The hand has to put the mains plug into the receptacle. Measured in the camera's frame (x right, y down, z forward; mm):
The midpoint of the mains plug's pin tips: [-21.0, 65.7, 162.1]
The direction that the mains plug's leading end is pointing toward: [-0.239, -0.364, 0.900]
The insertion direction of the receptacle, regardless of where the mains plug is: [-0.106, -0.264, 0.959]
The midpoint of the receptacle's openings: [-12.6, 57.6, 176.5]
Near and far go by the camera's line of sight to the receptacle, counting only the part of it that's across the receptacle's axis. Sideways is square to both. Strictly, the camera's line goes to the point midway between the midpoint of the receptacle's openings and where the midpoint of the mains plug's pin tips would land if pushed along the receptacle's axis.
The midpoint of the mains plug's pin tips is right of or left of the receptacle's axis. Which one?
Left
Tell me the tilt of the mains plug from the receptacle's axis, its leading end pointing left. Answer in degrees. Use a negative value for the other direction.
8
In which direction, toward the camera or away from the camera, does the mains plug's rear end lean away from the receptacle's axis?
Away
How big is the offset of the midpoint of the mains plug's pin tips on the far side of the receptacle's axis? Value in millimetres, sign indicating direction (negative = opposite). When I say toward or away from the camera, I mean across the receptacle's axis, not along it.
4
